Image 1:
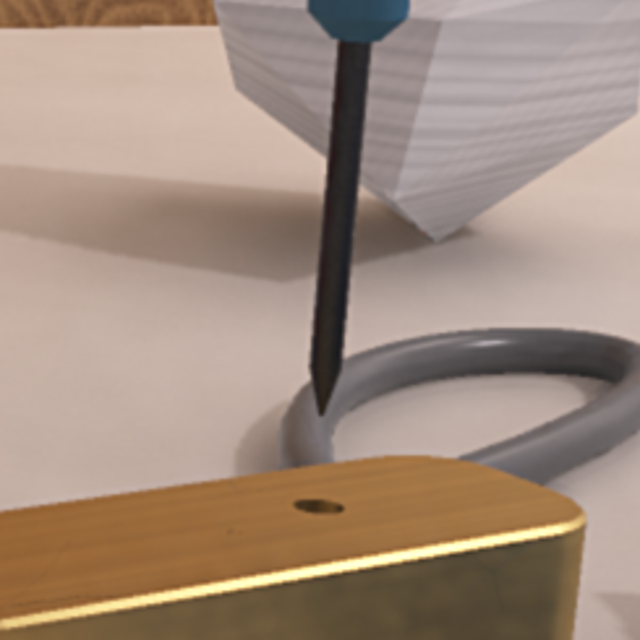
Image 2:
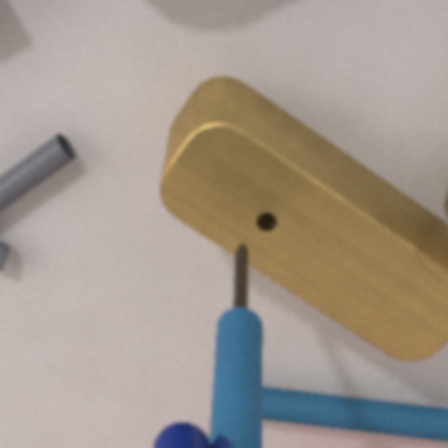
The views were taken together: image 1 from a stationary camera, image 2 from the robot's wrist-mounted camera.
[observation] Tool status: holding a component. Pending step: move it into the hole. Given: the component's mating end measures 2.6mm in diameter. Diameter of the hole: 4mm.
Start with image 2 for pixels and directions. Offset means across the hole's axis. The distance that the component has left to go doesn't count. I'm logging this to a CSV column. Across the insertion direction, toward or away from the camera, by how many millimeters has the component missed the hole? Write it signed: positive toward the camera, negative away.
-2

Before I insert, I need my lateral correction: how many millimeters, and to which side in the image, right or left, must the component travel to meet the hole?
4 mm, right

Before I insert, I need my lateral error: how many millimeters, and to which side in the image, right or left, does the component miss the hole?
4 mm, left

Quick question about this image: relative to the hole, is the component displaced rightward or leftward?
It's displaced leftward.
